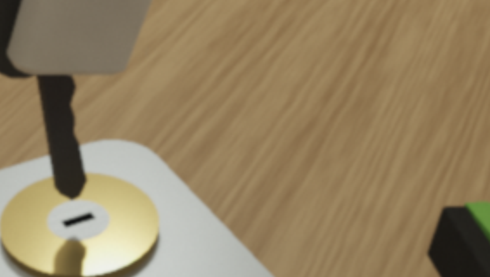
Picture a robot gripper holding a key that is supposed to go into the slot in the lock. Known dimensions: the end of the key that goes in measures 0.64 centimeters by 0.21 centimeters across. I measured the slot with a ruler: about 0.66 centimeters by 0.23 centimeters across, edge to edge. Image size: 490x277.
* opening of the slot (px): (78, 220)
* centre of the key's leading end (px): (73, 195)
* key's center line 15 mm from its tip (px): (64, 135)
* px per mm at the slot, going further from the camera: 3.2

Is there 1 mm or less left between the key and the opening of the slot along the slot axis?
no
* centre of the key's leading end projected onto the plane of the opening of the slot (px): (74, 221)

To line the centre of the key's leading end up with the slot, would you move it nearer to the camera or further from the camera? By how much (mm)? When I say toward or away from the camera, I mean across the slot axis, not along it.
further, 0.3 mm

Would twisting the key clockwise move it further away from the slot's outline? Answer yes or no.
No

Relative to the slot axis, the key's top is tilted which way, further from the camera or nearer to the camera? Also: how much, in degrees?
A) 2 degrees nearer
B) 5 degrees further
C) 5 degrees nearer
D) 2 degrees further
C

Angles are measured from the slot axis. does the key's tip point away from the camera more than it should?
yes

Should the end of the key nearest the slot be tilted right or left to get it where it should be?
left

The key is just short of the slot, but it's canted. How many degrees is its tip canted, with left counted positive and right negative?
-4°
